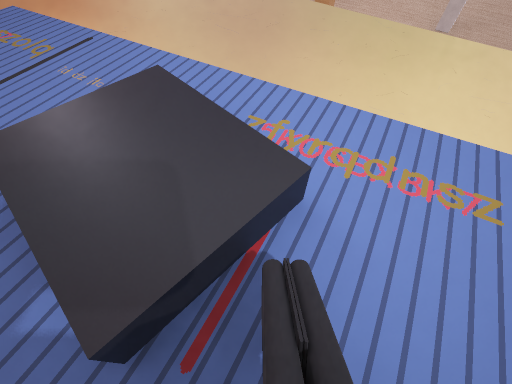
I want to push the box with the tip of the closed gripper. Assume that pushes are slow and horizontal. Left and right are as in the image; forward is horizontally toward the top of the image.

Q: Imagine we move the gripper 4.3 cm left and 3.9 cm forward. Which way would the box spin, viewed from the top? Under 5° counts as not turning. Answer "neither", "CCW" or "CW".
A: neither

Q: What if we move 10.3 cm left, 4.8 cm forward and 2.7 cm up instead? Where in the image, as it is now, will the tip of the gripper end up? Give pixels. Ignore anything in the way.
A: [3, 131]

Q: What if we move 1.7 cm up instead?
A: [290, 268]
